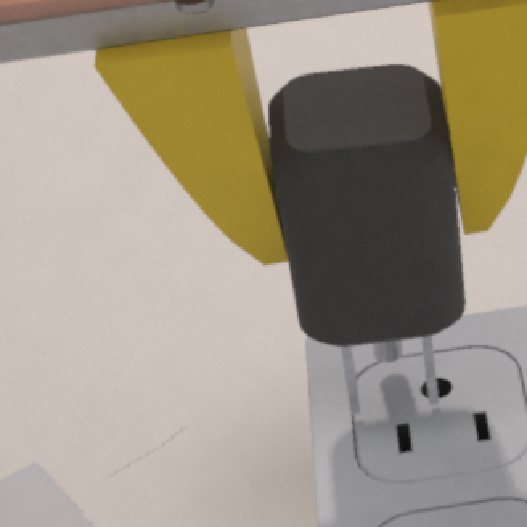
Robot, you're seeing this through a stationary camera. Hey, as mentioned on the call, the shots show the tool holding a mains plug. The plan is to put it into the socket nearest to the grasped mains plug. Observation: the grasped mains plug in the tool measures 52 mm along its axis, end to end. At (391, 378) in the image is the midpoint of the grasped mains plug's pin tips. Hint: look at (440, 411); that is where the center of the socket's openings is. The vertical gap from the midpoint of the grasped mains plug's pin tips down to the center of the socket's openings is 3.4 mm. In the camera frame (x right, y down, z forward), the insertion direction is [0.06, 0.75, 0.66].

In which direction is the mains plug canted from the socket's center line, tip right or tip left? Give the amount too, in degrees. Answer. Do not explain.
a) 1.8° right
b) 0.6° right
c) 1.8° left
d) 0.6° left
c
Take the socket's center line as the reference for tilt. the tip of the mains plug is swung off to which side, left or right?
left
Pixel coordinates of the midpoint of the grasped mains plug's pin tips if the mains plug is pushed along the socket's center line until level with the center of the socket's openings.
(394, 393)
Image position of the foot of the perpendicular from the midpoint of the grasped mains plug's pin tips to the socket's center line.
(437, 395)
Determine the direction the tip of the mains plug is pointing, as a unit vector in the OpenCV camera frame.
[0.03, 0.75, 0.65]
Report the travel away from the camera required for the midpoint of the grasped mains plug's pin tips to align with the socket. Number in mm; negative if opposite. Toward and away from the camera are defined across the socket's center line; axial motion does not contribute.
-6.3
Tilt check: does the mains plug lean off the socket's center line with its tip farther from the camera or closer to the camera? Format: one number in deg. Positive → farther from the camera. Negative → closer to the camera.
-0.4
